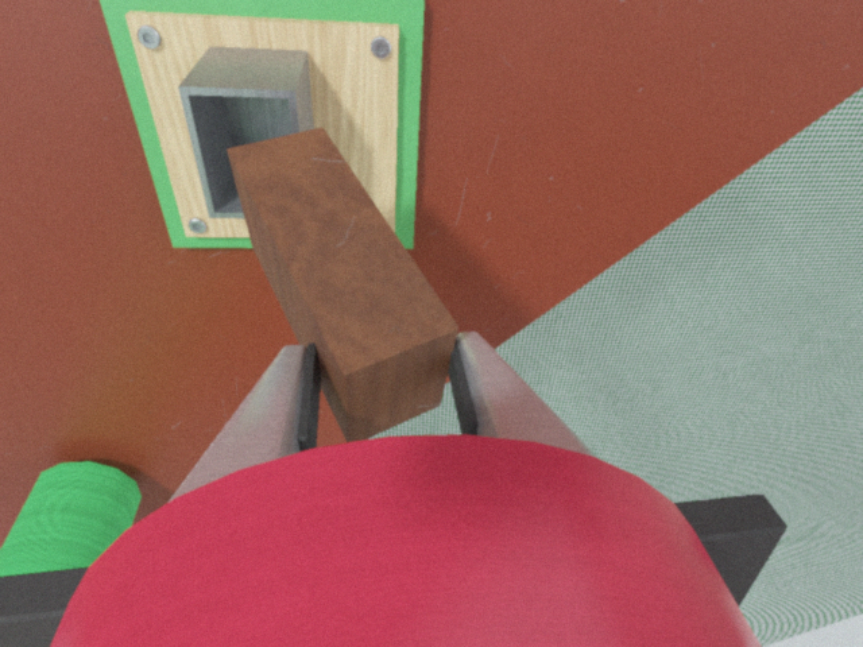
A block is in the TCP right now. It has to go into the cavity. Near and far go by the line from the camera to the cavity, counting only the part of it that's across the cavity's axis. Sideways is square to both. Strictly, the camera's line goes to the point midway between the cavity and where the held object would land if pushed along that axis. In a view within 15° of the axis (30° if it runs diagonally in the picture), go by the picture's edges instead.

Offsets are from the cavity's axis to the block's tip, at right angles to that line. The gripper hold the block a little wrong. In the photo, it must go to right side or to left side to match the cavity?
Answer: Left side
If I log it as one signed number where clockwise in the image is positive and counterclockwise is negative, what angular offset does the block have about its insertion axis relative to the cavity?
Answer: -2°
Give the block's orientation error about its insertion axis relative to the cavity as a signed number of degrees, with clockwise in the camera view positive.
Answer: -2°
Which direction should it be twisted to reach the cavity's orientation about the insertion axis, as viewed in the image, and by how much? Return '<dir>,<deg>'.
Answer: clockwise,2
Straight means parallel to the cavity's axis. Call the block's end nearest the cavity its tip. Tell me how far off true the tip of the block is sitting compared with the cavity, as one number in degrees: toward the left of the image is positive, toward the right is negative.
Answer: 28°
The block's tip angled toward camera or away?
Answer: toward
